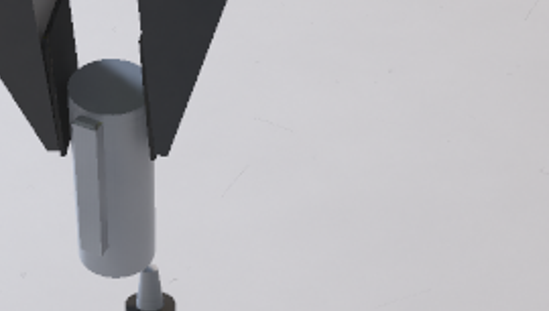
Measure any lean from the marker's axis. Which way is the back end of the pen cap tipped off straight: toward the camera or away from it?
The back end is tipped toward the camera.
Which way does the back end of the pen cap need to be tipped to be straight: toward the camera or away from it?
The back end needs to be tipped away from the camera.
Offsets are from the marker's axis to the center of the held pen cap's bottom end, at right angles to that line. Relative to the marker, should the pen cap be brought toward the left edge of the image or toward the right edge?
It should be brought toward the right edge.
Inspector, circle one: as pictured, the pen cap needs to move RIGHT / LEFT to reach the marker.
Right
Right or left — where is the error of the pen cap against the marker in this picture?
Left
